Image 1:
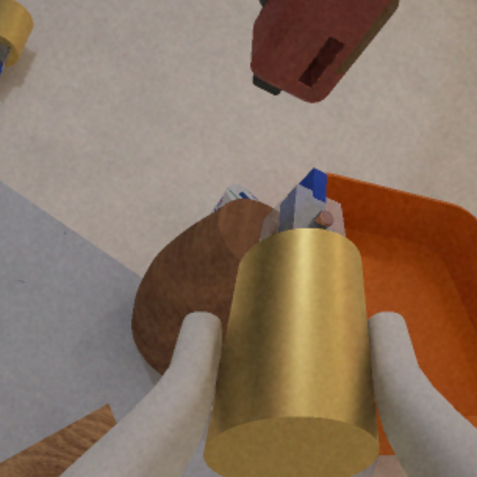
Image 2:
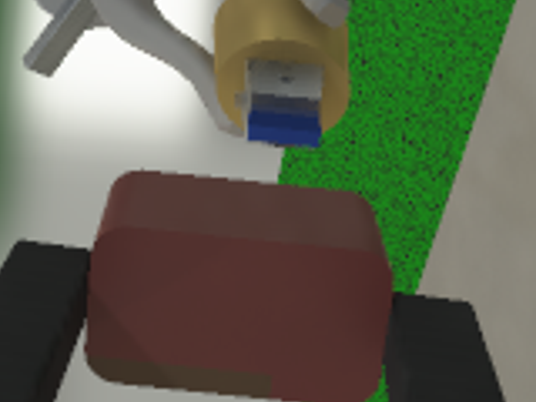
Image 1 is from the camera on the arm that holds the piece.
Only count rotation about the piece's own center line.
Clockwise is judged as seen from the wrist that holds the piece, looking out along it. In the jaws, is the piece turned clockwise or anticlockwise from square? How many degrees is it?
Clockwise, 31.8°

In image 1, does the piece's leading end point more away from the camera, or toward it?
Away

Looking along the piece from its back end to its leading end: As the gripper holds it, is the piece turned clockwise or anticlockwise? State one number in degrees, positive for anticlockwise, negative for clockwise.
-31.8

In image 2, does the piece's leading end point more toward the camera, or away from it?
Toward
